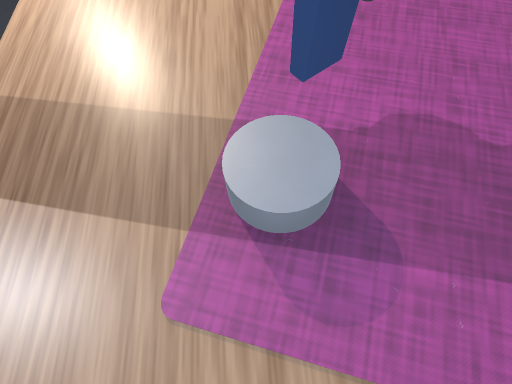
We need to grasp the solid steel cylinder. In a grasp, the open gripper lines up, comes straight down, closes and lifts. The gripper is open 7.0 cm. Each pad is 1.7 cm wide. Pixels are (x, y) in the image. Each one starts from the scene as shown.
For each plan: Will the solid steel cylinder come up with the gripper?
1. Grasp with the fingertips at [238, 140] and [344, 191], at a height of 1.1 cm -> Yes
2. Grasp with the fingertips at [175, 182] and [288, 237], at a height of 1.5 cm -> No
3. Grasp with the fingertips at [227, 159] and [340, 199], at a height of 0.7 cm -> Yes
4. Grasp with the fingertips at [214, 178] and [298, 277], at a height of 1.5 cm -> No
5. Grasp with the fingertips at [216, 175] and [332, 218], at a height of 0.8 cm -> Yes
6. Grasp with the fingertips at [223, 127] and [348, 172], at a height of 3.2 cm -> No
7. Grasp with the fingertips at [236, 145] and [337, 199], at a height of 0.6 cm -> Yes
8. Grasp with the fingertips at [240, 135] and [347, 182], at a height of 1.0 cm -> Yes
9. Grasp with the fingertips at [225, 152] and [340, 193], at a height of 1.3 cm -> Yes
